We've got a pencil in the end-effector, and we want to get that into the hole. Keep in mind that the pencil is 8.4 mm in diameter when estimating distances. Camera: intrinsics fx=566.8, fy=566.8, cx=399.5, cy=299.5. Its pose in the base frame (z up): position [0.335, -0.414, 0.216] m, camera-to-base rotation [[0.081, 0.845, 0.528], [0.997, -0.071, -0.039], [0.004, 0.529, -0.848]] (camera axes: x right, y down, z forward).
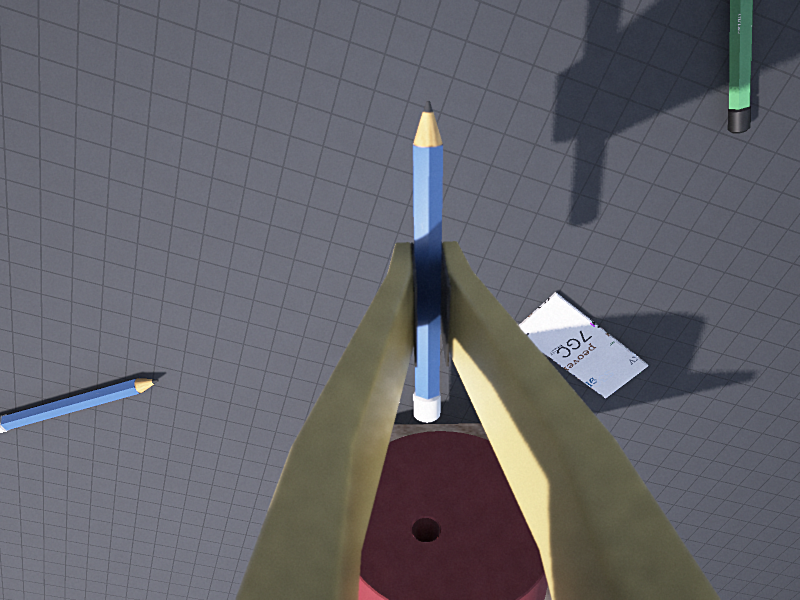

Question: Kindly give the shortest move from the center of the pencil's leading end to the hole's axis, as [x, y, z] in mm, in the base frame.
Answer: [0.0, -0.1, 3.6]

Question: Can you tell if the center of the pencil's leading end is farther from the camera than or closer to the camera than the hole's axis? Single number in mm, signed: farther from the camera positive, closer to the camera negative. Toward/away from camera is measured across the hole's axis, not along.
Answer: 3.6

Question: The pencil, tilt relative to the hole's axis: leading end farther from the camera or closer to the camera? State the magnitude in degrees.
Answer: 4 degrees closer

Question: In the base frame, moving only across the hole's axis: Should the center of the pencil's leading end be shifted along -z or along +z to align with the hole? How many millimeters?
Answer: 3.6 mm +z

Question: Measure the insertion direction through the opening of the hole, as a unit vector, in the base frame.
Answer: [1.00, -0.07, 0.00]

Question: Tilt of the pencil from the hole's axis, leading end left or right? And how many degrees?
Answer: 0 degrees
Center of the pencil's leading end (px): (427,415)
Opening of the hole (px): (425,528)
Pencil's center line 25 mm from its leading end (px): (427,350)
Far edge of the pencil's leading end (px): (427,409)
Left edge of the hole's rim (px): (411,528)
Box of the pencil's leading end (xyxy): [417, 409, 437, 422]
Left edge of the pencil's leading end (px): (417,415)
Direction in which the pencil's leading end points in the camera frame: [0.02, 0.88, 0.47]
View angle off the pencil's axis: 50 degrees

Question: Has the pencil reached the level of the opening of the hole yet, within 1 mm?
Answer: No
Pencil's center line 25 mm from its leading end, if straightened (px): (427,353)
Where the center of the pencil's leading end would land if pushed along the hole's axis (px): (425,520)
